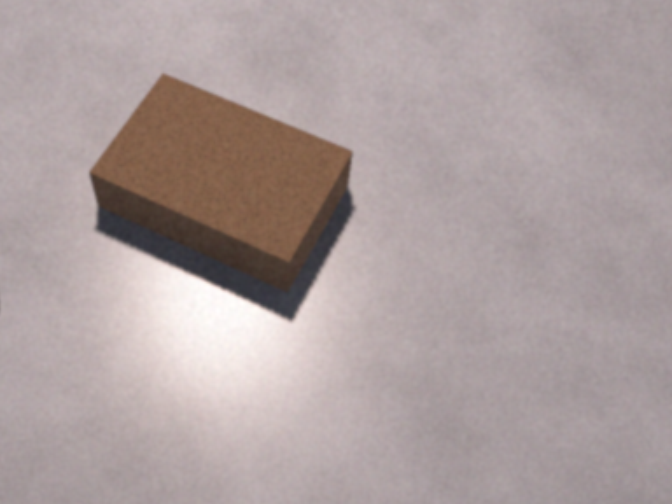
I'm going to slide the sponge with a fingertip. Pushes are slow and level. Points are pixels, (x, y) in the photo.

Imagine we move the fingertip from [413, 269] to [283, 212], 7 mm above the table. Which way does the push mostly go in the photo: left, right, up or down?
left

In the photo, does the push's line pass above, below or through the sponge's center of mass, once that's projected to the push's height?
Through it

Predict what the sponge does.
It slides along with almost no turn.
